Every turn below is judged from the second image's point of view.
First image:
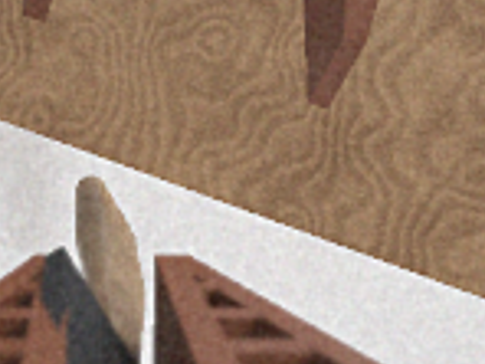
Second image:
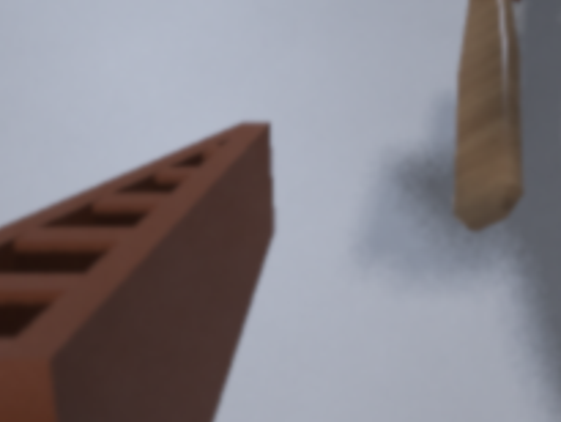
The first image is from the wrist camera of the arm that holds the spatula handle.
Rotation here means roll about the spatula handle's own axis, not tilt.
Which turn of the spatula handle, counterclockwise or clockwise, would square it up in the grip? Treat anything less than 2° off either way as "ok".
counterclockwise
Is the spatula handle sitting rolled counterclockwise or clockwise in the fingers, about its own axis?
clockwise
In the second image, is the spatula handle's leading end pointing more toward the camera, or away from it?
toward
